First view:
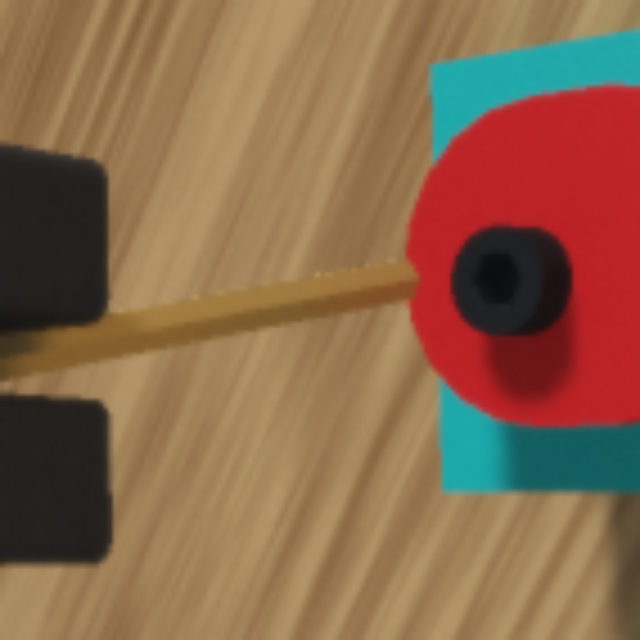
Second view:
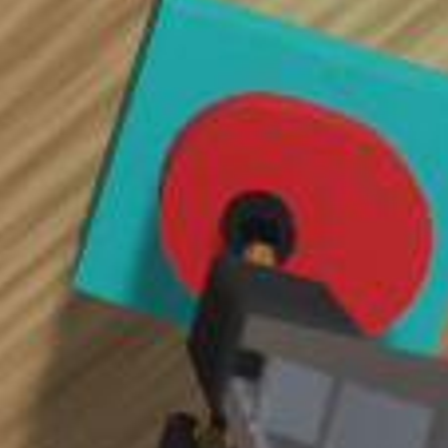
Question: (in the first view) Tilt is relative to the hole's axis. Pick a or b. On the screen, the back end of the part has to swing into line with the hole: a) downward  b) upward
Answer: b
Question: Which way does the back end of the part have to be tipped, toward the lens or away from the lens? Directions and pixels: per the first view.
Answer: Toward the lens
